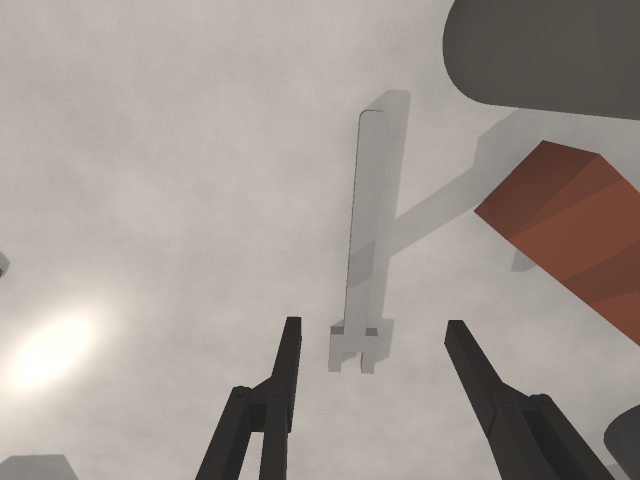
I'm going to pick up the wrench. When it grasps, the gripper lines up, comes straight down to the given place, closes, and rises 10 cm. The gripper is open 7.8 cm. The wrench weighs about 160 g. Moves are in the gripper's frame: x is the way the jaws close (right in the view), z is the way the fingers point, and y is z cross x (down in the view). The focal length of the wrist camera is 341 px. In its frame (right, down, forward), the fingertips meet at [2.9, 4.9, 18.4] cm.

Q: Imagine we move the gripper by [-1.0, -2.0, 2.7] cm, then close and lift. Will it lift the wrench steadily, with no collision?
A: Yes.
